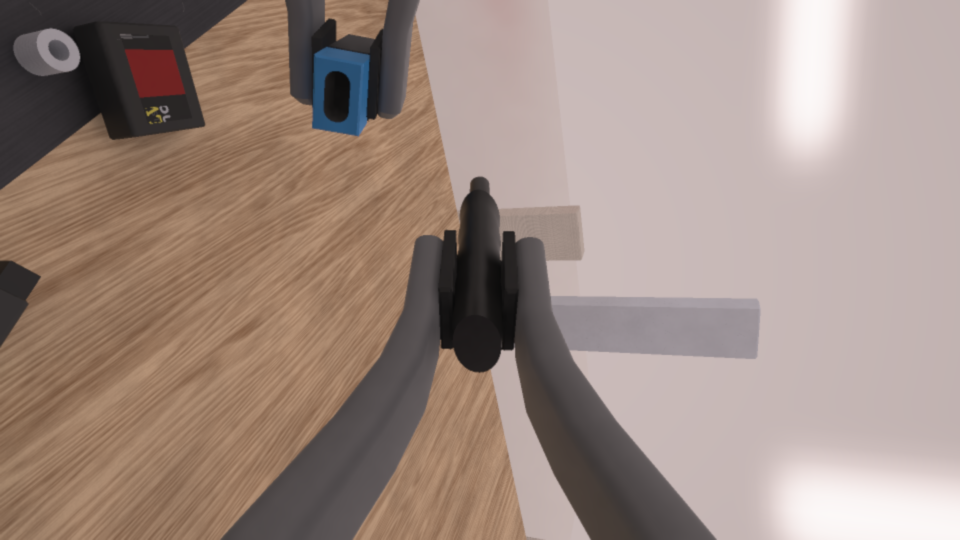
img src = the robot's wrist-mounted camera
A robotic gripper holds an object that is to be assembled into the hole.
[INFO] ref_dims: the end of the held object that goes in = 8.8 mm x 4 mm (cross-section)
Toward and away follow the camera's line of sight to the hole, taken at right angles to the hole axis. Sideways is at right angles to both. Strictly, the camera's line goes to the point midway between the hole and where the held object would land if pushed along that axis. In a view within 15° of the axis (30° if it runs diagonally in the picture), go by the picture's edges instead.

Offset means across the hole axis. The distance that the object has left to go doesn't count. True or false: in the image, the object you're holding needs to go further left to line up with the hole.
True
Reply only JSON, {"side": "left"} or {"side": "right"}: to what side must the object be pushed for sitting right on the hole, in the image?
{"side": "left"}
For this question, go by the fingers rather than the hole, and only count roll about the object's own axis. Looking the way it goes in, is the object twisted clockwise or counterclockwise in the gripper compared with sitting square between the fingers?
It's twisted counterclockwise in the gripper.
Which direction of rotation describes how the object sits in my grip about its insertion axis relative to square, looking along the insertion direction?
Counterclockwise
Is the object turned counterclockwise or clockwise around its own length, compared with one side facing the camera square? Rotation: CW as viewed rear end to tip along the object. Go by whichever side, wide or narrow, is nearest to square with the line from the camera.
Counterclockwise
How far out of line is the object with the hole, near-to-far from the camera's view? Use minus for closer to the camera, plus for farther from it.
+9 mm
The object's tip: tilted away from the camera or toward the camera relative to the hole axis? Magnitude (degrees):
Toward, 10°
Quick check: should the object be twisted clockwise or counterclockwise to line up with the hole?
clockwise
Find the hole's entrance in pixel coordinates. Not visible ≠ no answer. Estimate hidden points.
(336, 97)
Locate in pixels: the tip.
(480, 194)
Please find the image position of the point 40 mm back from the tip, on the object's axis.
(477, 336)
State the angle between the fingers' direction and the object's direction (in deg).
0°
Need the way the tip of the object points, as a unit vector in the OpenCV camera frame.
[0.01, -0.64, 0.77]
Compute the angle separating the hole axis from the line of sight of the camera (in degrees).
17°
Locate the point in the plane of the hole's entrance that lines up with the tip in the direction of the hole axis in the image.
(480, 191)
